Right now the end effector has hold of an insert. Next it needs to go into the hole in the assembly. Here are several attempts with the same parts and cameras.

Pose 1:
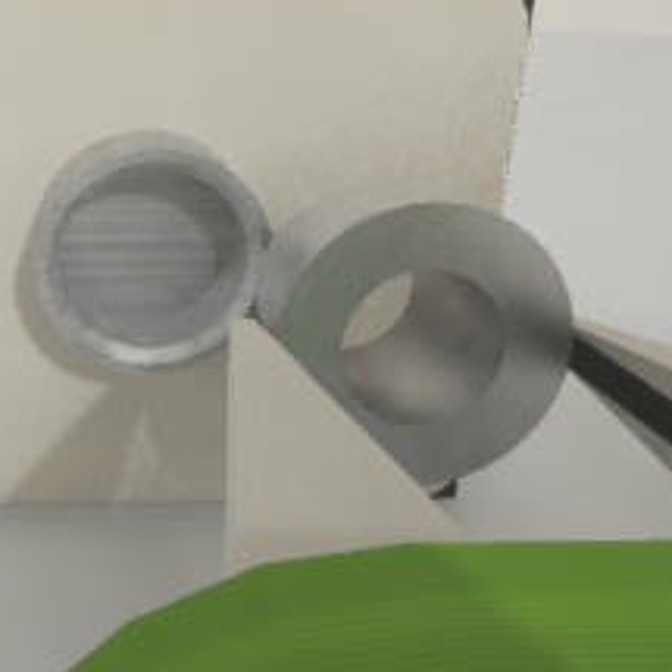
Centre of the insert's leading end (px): (345, 284)
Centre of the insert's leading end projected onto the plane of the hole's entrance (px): (337, 276)
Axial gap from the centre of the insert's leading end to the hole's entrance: 3.6 mm

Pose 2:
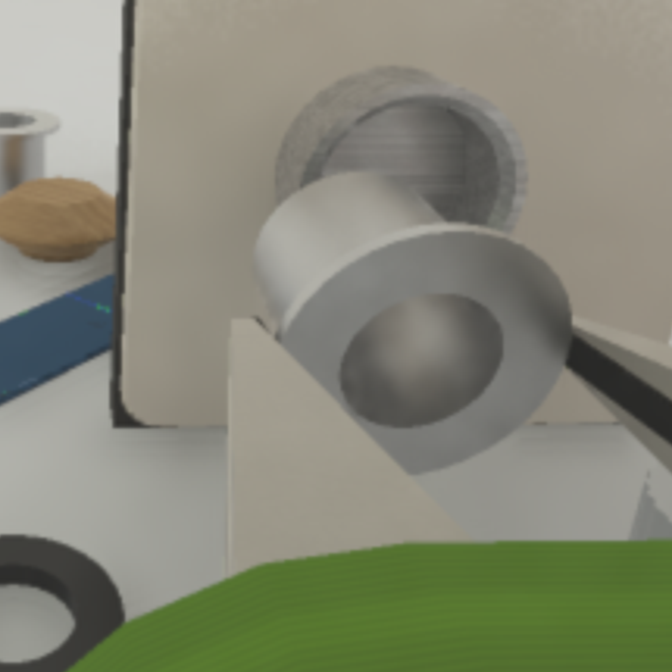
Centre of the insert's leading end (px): (343, 255)
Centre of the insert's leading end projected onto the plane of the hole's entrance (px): (317, 225)
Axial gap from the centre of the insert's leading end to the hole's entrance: 12.9 mm

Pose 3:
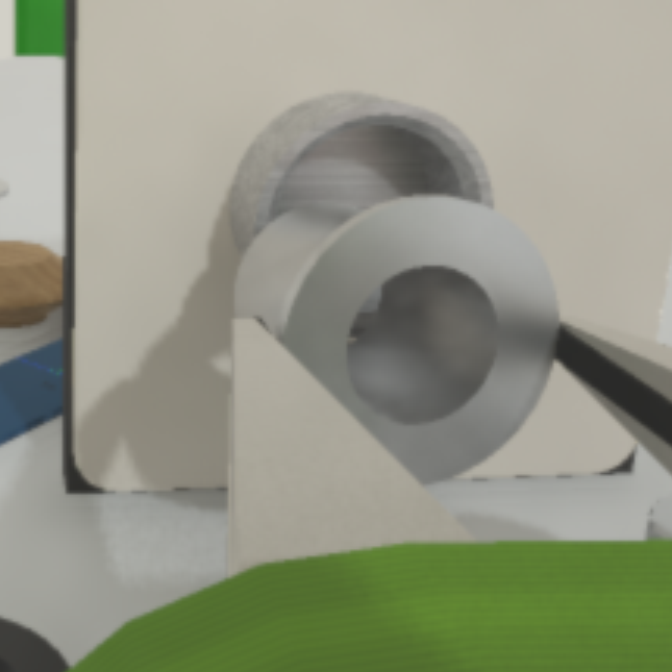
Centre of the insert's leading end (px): (319, 291)
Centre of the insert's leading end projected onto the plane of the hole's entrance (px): (315, 287)
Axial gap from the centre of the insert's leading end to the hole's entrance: 1.9 mm

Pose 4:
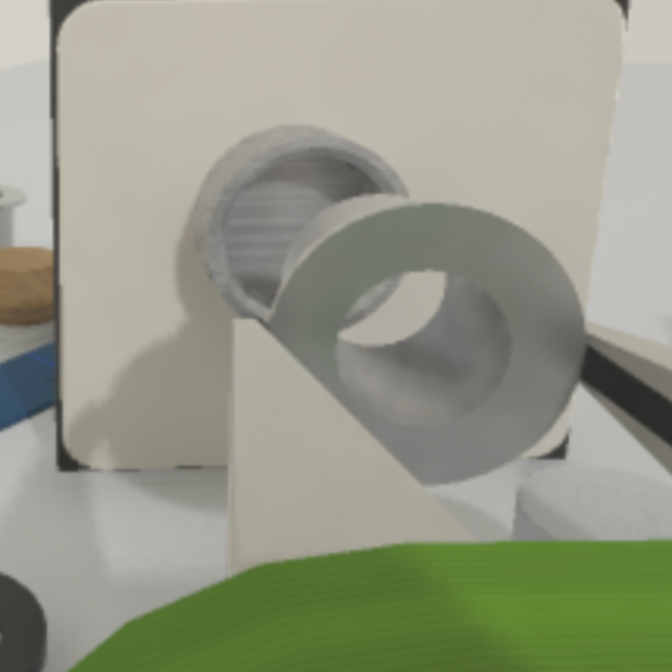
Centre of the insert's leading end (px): (374, 282)
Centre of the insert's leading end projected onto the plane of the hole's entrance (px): (323, 240)
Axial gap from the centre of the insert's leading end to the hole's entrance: 24.4 mm

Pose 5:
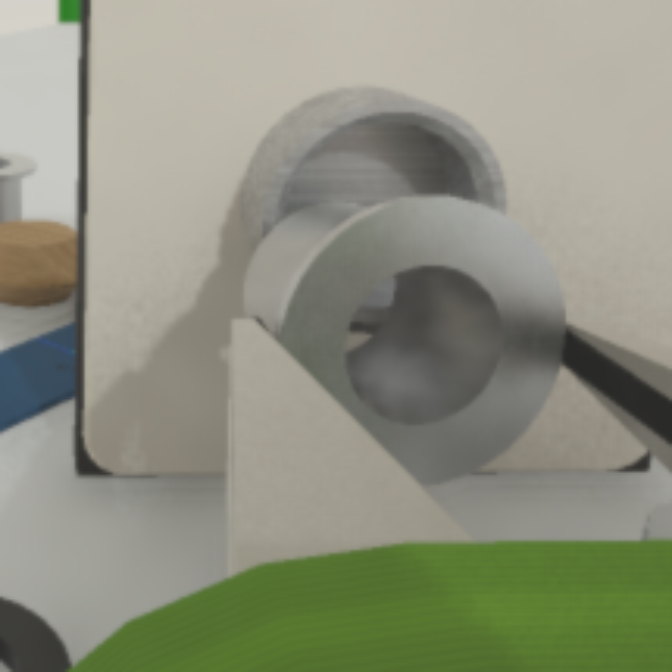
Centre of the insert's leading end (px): (330, 290)
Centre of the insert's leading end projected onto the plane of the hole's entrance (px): (325, 285)
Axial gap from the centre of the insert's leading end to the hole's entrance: 2.3 mm
